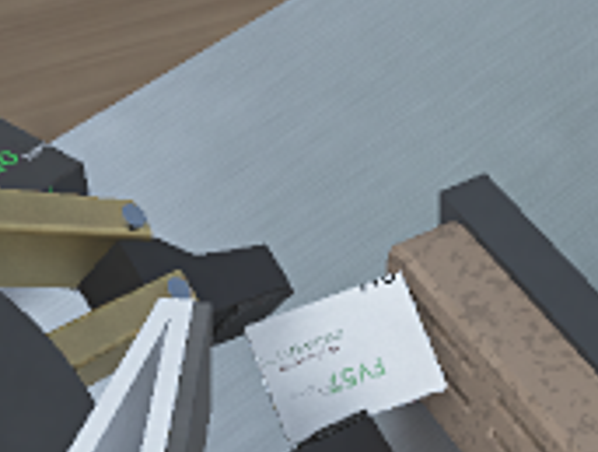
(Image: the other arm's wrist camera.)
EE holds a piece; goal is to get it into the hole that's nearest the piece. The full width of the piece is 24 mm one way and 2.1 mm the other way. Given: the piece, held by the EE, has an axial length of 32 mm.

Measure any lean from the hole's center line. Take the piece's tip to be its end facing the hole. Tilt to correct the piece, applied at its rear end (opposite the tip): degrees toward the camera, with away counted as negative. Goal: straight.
11°
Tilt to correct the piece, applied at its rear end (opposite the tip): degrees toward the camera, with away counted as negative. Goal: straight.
11°
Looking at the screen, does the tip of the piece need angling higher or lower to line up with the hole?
Higher
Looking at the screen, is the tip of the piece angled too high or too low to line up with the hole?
Too low
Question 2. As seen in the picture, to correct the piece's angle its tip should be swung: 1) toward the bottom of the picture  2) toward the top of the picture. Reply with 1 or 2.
2
